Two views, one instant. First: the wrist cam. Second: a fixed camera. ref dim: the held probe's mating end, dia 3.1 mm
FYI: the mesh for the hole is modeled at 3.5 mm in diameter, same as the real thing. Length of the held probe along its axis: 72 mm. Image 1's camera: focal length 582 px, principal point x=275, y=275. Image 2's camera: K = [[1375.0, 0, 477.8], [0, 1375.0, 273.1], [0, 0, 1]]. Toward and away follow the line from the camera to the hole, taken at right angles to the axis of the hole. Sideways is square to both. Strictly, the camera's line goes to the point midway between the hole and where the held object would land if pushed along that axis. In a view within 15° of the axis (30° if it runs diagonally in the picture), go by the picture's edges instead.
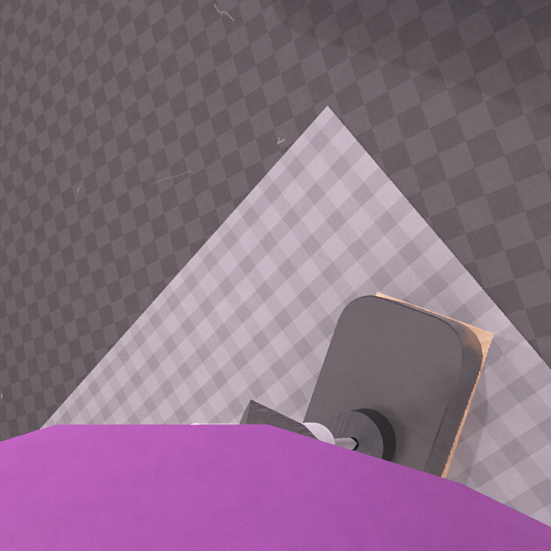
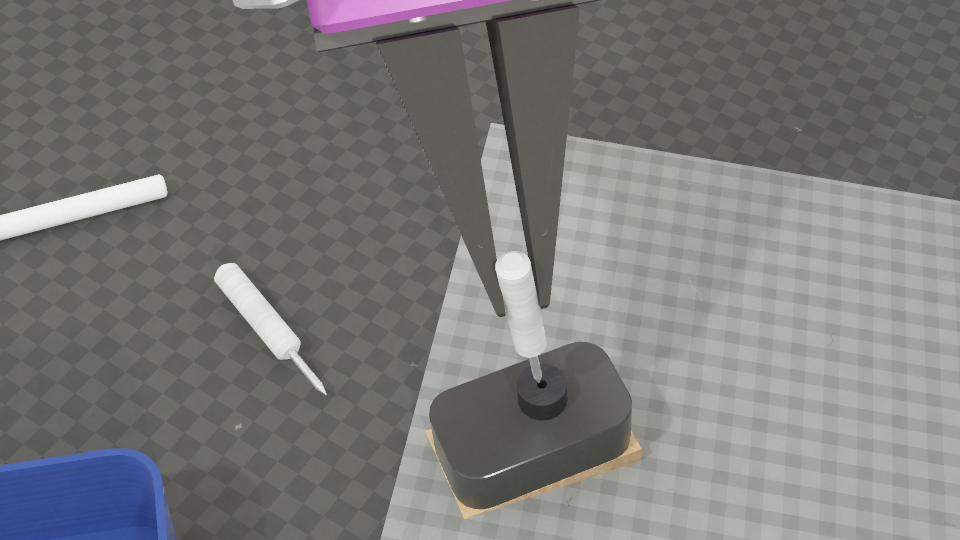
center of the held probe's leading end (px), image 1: x=356, y=443
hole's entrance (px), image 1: x=352, y=443
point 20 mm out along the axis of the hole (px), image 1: x=317, y=454
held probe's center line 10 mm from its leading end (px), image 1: x=341, y=444
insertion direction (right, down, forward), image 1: [0.52, 0.12, 0.84]
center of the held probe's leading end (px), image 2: x=539, y=382
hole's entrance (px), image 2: x=541, y=384
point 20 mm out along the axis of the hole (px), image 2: x=540, y=351
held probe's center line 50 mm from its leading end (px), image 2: x=520, y=301
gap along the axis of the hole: 0 mm
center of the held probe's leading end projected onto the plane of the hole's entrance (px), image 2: x=539, y=382
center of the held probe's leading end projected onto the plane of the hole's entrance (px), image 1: x=356, y=443
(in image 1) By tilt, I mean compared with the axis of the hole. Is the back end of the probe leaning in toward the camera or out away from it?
toward
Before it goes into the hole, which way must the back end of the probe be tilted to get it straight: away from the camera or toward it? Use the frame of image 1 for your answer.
The back end must be tilted 3° away from the camera.
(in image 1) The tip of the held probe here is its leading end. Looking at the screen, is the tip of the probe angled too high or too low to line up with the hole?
Too low
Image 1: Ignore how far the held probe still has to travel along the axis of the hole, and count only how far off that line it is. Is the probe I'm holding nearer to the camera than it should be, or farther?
It's nearer than it should be.
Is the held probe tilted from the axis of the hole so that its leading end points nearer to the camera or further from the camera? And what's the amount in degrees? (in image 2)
further, 2 degrees
